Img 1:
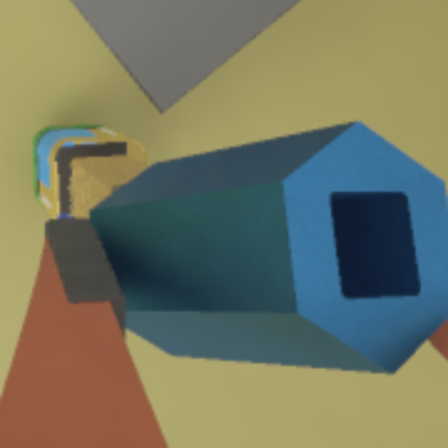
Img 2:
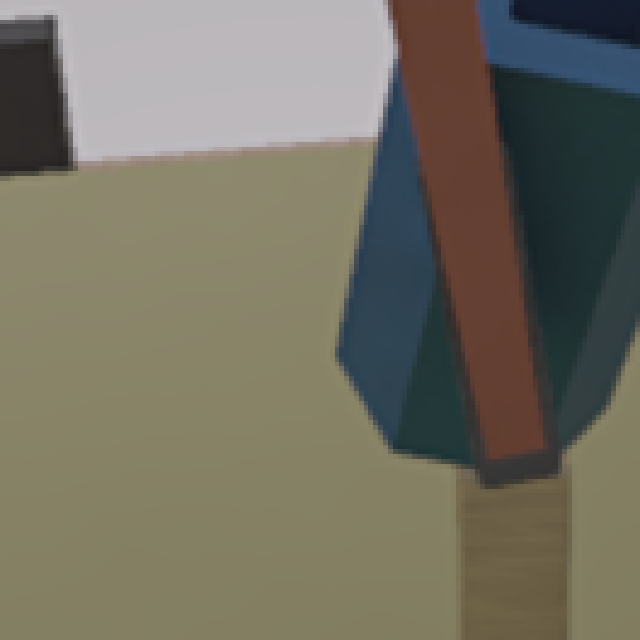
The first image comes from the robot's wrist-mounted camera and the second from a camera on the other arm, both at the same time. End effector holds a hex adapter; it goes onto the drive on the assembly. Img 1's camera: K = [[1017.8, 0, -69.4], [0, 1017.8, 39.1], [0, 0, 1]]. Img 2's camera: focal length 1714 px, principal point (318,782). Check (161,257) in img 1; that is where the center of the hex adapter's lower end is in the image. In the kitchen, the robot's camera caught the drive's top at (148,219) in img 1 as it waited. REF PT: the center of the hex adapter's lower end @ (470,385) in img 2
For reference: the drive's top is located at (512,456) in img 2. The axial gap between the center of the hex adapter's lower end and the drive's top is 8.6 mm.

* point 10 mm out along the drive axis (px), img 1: (164,231)
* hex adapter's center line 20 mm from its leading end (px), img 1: (240,252)
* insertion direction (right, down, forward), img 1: [-0.04, -0.01, 1.00]
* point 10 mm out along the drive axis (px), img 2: (512,371)
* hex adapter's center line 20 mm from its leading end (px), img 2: (514,235)
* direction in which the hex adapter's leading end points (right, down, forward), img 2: [-0.15, 0.57, 0.81]
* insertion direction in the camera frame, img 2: [0.06, 0.83, 0.55]
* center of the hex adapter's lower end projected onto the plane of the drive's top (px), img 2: (471,457)
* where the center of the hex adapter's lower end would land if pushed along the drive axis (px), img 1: (148,246)
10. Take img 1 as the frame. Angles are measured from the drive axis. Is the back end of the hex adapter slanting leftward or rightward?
It slants rightward.
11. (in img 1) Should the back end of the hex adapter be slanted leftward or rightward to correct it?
It should be slanted leftward.
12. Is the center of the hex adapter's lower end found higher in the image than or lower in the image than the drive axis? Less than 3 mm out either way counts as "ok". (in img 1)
lower
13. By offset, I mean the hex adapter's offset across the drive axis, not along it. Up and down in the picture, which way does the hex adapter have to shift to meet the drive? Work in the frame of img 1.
Up
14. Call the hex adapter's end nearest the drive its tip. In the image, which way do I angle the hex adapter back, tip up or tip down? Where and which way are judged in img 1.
Tip up
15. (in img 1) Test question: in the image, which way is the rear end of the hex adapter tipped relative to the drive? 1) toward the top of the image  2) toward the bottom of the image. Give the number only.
1
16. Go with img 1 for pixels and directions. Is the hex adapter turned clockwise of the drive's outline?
Yes.
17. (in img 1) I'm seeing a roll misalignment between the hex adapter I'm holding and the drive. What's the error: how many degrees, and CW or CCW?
3.6° CW
